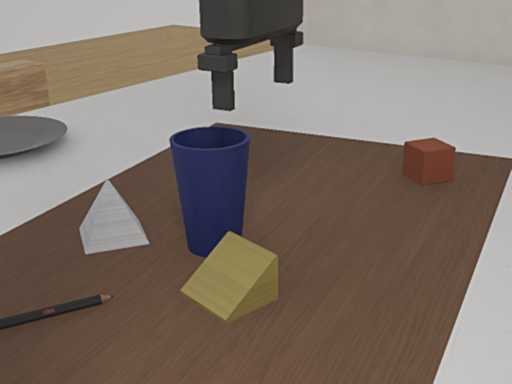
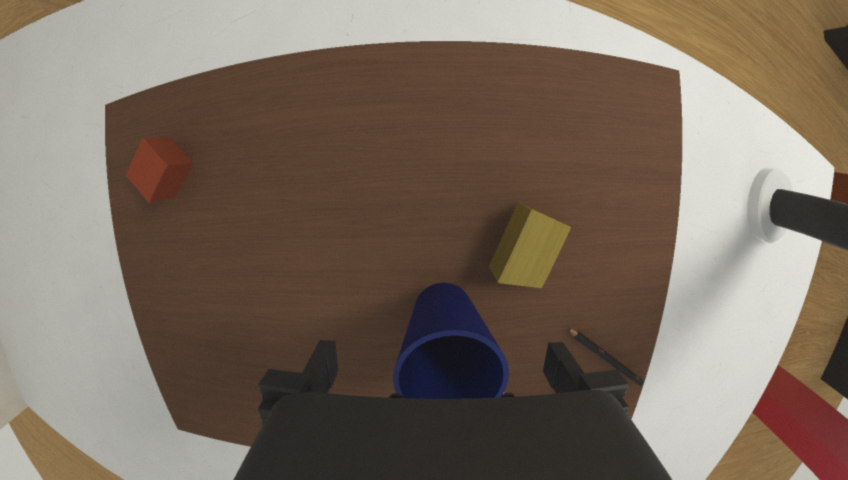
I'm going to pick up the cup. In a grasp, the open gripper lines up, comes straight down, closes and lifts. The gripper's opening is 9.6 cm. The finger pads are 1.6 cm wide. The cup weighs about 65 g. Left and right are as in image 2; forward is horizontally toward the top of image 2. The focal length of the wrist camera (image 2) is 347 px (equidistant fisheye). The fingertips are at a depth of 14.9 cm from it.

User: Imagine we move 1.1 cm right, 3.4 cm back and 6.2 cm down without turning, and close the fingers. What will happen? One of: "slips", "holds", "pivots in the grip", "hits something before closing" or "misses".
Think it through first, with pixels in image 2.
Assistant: Open fingertips: [379, 349] and [524, 349]
Their height above the table: 8.2 cm
Way in: clear.
The fingers overlap it by 2.2 cm from their tips.
Width at the pads: 6.8 cm
Once gripped, the pads press on it about 5° from head-on.
Weight: about 65 g
Center of mass: [446, 337], 0.8 cm horizontally from the middle of where it's gripped
The pads can hold that.
Answer: holds

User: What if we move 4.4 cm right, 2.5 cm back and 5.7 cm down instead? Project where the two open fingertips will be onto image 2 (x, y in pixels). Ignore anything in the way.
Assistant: [431, 342] and [574, 338]

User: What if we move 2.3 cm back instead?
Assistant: [342, 394] and [537, 395]
